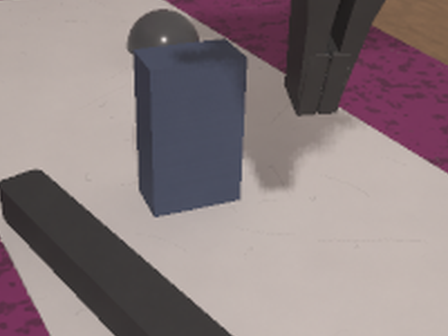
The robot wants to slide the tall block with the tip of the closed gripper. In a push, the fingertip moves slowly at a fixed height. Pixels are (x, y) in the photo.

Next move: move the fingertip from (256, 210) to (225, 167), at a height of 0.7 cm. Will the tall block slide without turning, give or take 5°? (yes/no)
no
